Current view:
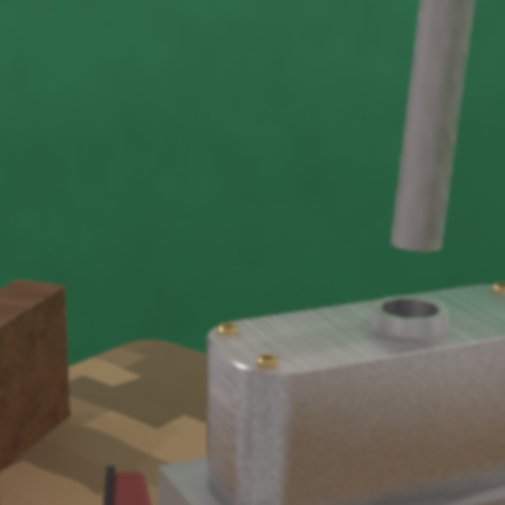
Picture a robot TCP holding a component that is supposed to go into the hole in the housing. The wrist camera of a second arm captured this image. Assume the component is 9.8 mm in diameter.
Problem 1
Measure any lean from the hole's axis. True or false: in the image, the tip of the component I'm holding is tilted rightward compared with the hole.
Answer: False

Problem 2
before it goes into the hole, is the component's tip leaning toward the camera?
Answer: yes

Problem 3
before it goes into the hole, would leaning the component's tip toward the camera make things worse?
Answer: yes

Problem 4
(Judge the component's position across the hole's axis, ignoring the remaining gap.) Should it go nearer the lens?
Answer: Yes
